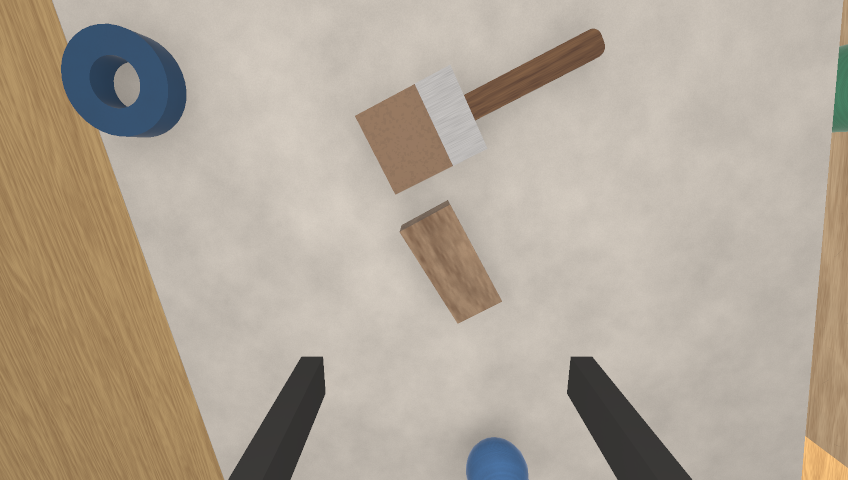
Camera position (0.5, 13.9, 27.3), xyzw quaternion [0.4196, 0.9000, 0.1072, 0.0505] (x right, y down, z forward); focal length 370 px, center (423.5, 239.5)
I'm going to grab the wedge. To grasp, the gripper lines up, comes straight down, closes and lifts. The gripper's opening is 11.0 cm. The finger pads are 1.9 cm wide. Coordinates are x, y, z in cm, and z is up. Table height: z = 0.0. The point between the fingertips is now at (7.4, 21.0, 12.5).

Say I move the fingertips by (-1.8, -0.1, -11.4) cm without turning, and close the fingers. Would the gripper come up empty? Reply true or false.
true

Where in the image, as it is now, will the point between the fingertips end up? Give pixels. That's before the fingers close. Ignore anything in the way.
(452, 266)

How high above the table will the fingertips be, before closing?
1.1 cm

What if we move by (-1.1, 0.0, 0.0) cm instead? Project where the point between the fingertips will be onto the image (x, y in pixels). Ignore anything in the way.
(462, 357)

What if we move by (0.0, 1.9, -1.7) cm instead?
(472, 375)
